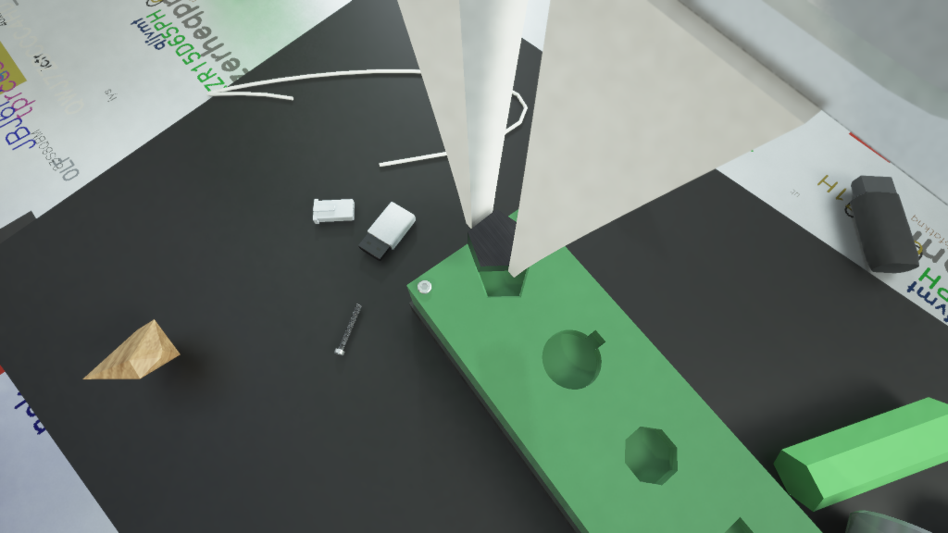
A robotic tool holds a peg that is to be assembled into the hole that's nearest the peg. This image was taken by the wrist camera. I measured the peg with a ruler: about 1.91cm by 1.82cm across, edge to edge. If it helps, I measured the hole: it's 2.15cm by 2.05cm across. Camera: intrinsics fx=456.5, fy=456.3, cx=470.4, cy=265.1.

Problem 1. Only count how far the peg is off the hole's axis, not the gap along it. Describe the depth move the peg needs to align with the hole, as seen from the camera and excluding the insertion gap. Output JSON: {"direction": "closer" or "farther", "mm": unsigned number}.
{"direction": "closer", "mm": 2.7}
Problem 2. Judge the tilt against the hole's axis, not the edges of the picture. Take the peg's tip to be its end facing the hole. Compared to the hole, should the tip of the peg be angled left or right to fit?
Right.
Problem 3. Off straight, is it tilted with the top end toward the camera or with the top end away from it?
Top toward
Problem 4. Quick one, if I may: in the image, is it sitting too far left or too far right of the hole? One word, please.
left
